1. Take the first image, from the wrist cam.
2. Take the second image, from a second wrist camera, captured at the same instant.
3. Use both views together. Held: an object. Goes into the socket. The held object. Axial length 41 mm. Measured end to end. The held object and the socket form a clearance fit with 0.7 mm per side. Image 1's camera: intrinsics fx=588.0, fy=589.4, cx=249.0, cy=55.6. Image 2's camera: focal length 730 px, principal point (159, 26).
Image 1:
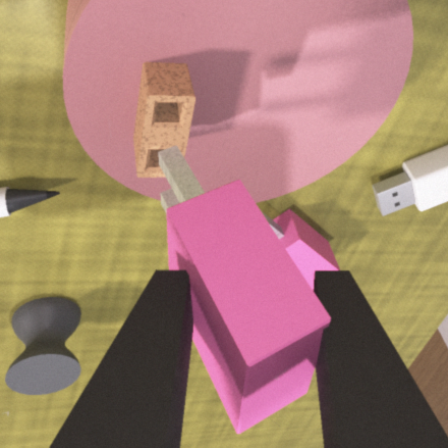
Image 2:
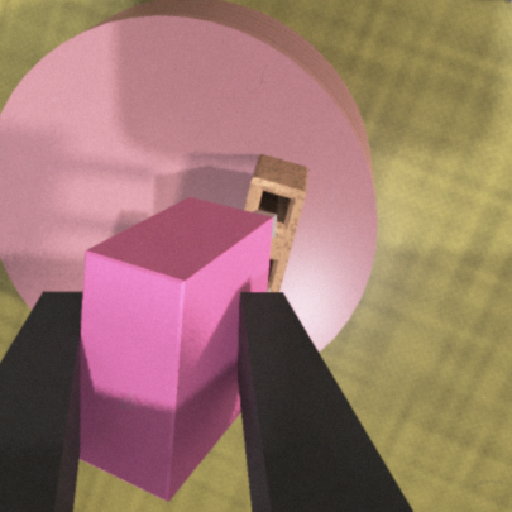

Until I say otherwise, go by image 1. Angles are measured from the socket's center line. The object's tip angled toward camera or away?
toward
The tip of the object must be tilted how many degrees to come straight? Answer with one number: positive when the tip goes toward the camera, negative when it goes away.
-8°
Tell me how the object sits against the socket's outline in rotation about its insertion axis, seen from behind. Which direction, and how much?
Counterclockwise, 10 degrees
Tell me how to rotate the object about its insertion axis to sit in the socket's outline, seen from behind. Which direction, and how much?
Clockwise, 10 degrees
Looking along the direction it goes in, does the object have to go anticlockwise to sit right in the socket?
No
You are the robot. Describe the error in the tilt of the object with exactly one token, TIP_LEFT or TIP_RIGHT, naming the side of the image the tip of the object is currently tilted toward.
TIP_LEFT
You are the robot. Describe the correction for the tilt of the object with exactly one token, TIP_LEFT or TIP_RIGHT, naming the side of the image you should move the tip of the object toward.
TIP_RIGHT
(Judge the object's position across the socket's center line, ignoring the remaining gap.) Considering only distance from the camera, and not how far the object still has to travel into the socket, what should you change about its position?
Move it closer to the camera
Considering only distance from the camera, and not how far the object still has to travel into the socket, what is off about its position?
It is too far from the camera
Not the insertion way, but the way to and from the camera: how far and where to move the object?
1.2 mm closer to the camera
